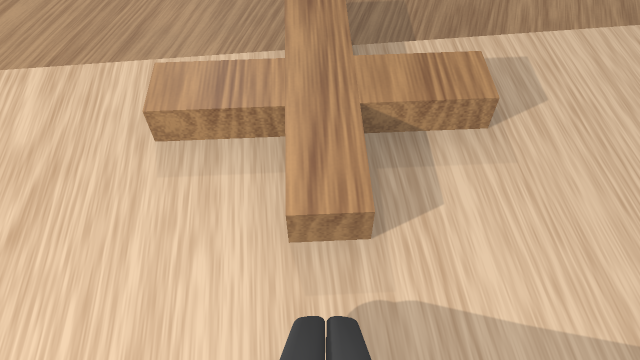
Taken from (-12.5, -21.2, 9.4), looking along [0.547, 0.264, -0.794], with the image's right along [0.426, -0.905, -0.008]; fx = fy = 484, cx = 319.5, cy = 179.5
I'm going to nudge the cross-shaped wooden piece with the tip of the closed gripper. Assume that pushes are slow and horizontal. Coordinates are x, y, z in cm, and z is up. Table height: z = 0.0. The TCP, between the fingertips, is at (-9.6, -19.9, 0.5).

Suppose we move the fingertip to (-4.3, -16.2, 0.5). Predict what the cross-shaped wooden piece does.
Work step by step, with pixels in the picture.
The push goes from (325, 332) to (284, 96).
In the picture, it goes mostly up.
The center of mass is at (320, 95).
The push's line passes left of the center of mass.
Pushing up, left of the center of mass, turns it clockwise.
Answer: It slides, and turns clockwise by about 15° (seen from above).

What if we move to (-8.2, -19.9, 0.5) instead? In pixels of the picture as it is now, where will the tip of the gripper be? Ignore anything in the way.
(355, 269)
